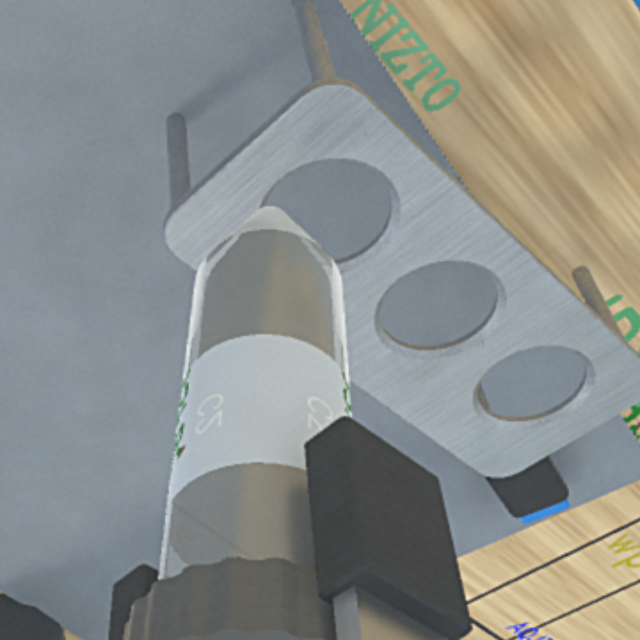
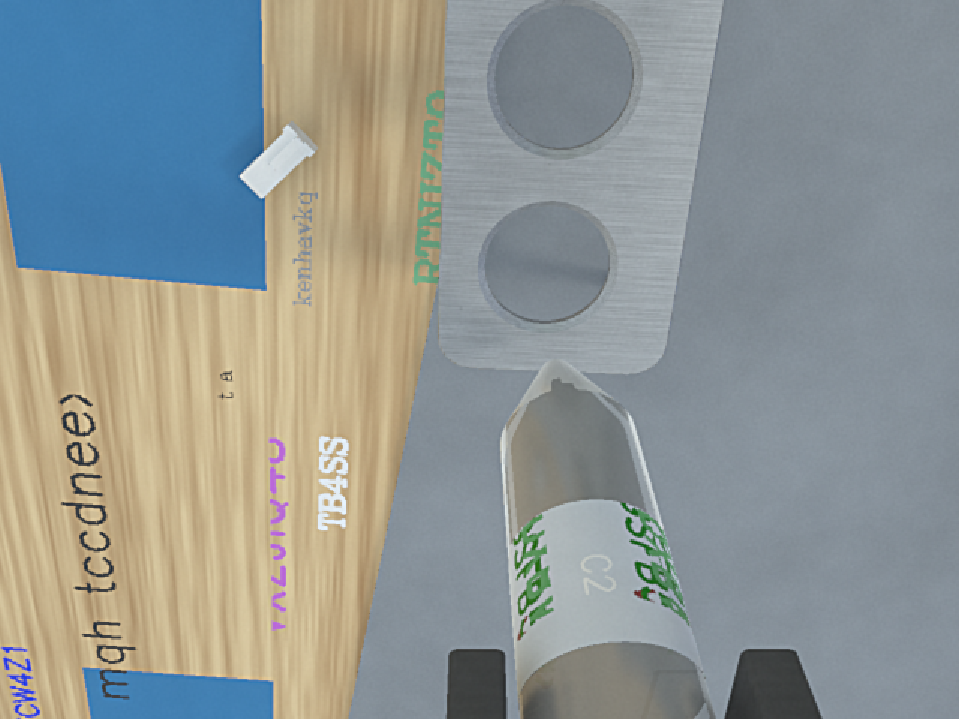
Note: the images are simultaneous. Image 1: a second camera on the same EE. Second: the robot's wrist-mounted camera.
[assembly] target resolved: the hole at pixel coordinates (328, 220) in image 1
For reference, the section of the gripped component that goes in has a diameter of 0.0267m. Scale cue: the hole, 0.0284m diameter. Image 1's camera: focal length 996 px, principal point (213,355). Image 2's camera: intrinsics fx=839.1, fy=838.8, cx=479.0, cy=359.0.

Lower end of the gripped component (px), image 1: (270,220)
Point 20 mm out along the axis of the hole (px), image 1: (342,278)
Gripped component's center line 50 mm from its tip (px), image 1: (265,387)
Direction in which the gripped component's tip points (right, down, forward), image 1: [0.06, -0.64, 0.76]
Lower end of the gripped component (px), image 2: (556,371)
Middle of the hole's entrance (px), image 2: (548,269)
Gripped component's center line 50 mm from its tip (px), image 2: (585,543)
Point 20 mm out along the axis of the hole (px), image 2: (555,305)
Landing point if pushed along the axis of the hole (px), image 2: (551,342)
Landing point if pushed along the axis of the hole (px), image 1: (263,179)

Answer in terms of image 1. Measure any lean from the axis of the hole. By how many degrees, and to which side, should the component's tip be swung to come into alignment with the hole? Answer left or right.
6 degrees, left

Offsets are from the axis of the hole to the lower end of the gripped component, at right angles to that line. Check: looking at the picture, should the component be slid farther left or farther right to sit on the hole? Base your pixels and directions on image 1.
Farther right

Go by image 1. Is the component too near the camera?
Yes

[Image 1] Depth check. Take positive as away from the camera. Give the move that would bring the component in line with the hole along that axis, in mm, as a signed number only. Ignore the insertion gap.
+14

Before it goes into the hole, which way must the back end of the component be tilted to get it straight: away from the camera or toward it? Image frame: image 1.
The back end must be tilted 5° away from the camera.

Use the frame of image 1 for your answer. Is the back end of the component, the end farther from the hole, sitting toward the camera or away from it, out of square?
Toward the camera
